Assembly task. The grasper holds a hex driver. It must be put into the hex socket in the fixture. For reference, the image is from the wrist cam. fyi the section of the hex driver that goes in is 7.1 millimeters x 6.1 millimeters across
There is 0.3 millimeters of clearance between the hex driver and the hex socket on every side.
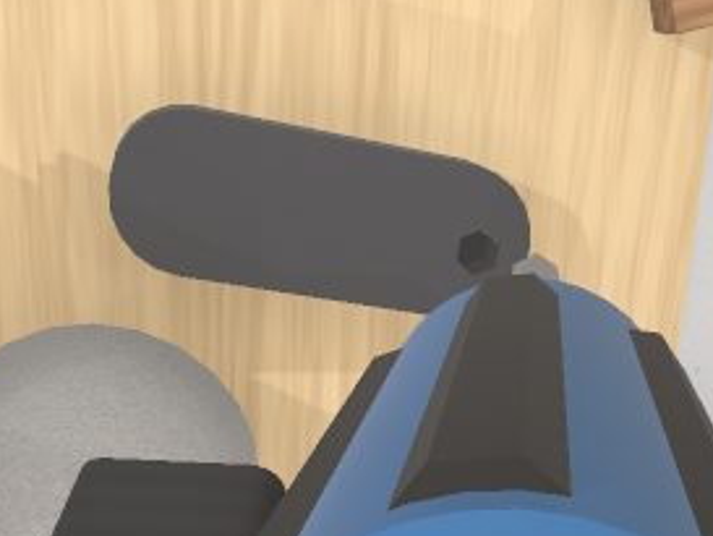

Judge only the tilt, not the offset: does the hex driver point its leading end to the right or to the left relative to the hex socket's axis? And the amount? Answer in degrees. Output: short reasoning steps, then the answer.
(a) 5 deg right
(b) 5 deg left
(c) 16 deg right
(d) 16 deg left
Leading end at (535, 278)
50 mm back along its center line: (531, 348)
If it were straight, that would be at (664, 374)
The difference has a component of 128.3 px to the left
At about 9.3 px/mm, that's 128.3 / 9.3 = 13.8 mm
Its back end leans asin(13.8 / 50) = 16° that way, so its leading end points to the right
Final answer: c

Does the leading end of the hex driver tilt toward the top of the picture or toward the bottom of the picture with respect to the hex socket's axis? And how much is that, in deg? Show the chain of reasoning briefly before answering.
Leading end at (535, 278)
50 mm back along its center line: (531, 348)
If it were straight, that would be at (664, 374)
The difference has a component of 30.0 px toward the top of the picture
At about 9.53 px/mm, that's 30.0 / 9.53 = 3.1 mm
Its back end leans asin(3.1 / 50) = 4° that way, so its leading end points toward the bottom of the picture
Final answer: Down, 4 deg

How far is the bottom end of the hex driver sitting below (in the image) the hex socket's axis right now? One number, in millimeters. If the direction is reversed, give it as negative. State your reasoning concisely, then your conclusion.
Leading end at (535, 278), hex socket at (478, 252)
Gap along the axis ≈ 32.9 mm
Pushed straight in, it lands at (481, 238)
Its miss has a component of 14.6 px toward the top of the picture
Scale that way ≈ 6.18 px/mm
Offset = 14.6 / 6.18 = 2.4 mm
Final answer: -2.4

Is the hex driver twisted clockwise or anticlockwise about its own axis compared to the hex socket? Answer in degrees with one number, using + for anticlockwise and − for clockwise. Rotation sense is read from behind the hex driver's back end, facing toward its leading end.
+9

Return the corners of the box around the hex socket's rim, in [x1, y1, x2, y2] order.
[457, 230, 499, 275]

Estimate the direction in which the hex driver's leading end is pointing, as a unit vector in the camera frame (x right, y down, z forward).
[0.03, -0.35, 0.94]

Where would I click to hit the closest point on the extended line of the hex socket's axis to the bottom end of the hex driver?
(531, 295)
